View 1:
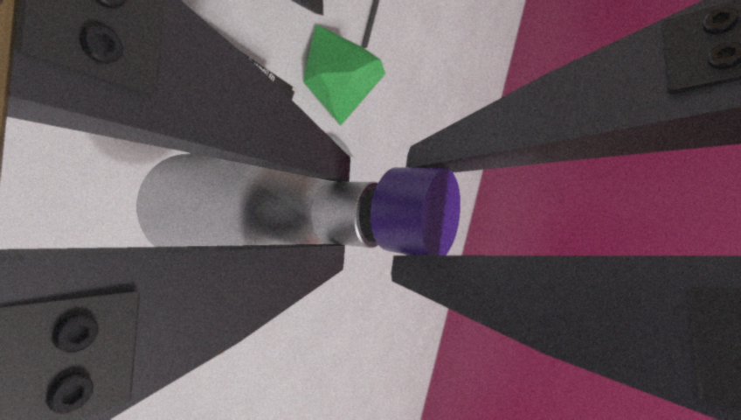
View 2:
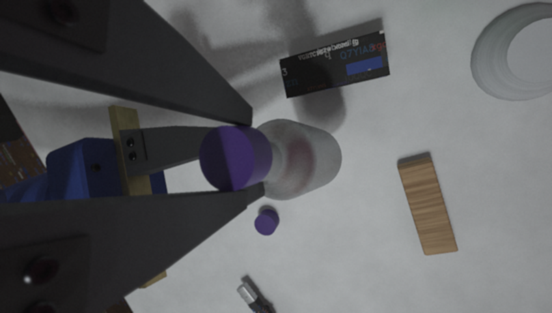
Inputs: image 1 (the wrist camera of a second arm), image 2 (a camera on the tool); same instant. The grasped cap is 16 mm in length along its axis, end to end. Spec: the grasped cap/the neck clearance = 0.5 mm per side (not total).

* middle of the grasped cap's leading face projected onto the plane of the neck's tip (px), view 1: (380, 208)
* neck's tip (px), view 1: (375, 214)
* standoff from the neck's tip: 5 mm
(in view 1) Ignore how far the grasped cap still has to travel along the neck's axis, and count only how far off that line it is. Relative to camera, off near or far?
Far
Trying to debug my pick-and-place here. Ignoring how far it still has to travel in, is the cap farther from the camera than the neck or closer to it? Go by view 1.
Farther
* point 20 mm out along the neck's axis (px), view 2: (221, 162)
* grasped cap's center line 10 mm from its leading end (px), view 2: (233, 157)
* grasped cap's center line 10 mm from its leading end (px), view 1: (424, 212)
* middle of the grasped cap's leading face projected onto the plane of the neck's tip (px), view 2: (252, 155)
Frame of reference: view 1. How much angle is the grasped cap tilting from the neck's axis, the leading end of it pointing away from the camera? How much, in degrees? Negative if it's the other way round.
1
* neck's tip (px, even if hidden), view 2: (247, 161)
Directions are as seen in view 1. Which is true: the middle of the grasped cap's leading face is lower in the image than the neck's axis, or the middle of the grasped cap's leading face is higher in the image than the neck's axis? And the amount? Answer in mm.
higher, 2 mm
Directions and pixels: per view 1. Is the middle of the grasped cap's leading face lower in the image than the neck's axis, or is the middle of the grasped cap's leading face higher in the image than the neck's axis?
higher
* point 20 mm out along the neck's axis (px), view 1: (436, 217)
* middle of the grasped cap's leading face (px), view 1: (394, 209)
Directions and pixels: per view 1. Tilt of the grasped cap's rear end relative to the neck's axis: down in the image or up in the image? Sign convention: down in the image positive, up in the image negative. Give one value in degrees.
4
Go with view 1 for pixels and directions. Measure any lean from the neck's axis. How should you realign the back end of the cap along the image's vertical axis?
Tilt it up
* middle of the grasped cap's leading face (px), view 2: (246, 155)
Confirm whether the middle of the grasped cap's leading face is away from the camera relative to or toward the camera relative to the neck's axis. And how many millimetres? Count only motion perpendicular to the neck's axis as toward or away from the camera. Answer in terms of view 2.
toward, 2 mm
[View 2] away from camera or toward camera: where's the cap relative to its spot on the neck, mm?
toward camera, 2 mm
